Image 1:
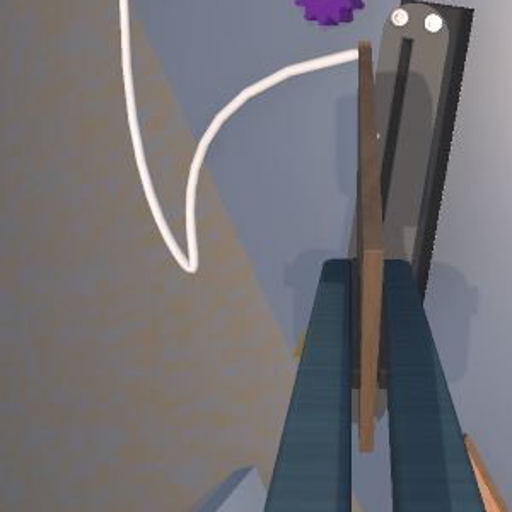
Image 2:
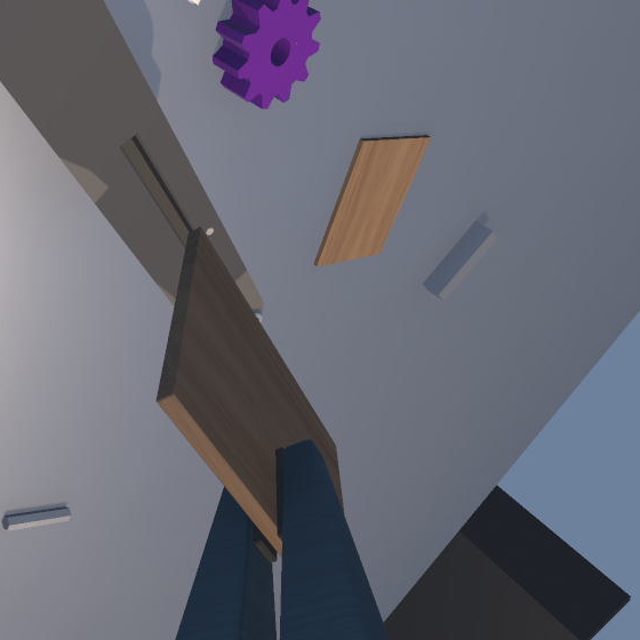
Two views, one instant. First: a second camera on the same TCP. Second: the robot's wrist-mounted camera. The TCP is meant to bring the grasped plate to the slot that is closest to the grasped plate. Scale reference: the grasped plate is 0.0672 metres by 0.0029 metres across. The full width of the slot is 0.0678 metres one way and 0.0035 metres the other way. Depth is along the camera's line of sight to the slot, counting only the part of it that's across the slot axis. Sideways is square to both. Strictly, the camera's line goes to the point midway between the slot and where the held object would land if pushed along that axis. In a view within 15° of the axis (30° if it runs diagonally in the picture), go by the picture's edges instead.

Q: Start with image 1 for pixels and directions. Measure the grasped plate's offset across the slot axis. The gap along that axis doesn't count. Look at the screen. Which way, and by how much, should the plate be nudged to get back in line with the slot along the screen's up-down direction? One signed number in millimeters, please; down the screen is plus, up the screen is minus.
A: +6.2 mm

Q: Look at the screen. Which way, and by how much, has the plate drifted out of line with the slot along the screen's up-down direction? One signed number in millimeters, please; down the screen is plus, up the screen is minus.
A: -6.2 mm

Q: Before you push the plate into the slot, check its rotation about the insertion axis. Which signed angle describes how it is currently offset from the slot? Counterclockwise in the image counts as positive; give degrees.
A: +4°

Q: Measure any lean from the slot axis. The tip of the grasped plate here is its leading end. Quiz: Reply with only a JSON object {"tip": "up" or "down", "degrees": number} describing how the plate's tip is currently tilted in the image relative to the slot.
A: {"tip": "up", "degrees": 29}

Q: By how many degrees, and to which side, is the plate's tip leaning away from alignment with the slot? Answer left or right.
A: 15 degrees, left

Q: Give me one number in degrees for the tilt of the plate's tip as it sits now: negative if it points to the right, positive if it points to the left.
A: +15°

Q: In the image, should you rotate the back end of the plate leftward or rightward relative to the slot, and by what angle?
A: Leftward, 15°
